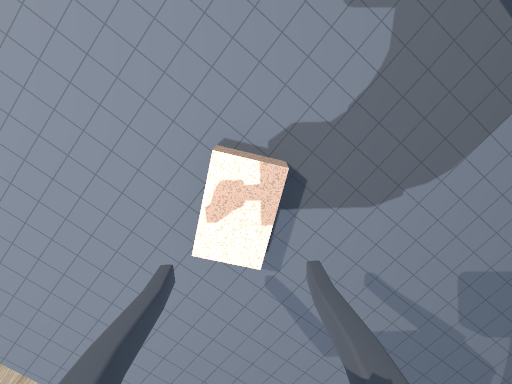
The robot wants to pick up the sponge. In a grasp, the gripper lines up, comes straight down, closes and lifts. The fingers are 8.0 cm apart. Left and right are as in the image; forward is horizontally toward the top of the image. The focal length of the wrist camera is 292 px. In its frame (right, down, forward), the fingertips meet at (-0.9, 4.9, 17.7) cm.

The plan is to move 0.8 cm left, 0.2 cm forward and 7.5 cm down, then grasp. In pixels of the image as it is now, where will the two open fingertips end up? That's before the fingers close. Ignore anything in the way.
(187, 221) and (281, 219)

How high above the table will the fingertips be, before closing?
1.8 cm

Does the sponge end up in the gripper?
Yes

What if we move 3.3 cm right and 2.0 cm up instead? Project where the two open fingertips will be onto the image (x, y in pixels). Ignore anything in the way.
(225, 294) and (373, 290)

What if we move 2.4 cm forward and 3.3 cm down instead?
(183, 216) and (299, 213)

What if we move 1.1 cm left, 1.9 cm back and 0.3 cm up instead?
(158, 302) and (288, 299)

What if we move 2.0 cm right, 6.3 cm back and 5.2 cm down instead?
(220, 304) and (315, 301)

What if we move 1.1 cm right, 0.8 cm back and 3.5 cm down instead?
(202, 256) and (312, 253)

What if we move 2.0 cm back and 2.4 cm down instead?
(185, 279) and (298, 276)

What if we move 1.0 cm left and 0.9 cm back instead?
(159, 287) and (289, 283)

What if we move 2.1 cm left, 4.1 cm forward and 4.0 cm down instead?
(153, 190) and (269, 187)
